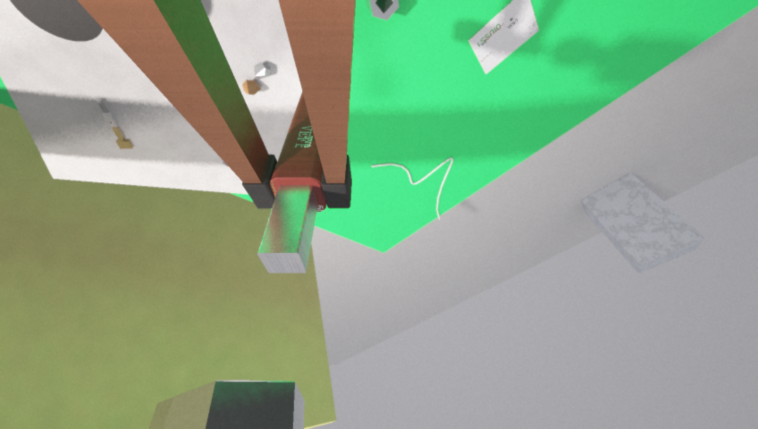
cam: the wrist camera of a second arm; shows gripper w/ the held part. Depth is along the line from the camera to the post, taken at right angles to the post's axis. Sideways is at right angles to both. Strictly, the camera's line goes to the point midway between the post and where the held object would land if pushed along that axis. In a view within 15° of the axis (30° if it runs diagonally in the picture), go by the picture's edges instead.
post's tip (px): (282, 263)
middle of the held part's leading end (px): (239, 400)
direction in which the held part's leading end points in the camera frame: [-0.16, -0.70, 0.70]
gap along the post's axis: 38 mm
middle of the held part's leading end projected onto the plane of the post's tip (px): (277, 255)

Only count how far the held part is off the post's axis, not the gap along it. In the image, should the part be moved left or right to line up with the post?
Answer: Right

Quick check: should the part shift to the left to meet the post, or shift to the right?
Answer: It should shift to the right.

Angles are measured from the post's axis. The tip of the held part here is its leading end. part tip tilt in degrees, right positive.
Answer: -7

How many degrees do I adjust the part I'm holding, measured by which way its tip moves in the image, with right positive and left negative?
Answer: 7°

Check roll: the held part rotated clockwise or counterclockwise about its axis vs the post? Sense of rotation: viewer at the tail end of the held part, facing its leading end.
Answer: clockwise

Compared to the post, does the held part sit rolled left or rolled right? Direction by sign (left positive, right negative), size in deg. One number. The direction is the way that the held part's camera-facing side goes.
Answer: -4

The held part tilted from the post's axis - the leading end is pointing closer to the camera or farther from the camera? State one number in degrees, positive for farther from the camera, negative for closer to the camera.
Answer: 8

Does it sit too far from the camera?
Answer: No.
